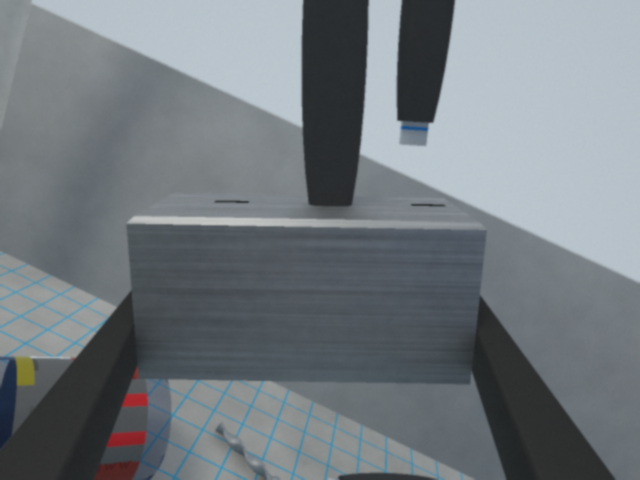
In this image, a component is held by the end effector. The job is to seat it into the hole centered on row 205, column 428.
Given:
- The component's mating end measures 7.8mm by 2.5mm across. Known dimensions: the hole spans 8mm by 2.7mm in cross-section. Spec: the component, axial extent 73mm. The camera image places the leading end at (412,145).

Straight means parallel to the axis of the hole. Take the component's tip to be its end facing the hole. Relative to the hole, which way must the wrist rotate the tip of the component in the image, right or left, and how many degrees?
Right, 2 degrees
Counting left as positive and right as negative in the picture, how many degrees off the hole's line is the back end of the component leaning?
-2°
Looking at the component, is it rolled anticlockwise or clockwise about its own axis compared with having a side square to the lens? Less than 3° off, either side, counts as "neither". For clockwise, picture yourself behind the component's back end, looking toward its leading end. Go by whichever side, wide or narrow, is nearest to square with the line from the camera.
Anticlockwise
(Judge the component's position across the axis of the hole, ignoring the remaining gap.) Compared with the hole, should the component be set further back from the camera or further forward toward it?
Further forward
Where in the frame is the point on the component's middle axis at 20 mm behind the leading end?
(419,75)
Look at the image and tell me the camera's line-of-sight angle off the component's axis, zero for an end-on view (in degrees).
89°
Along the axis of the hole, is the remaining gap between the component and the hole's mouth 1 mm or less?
No
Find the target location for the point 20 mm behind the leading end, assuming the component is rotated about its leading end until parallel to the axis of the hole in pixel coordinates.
(417,75)
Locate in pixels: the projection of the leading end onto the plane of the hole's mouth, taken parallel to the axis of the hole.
(410,183)
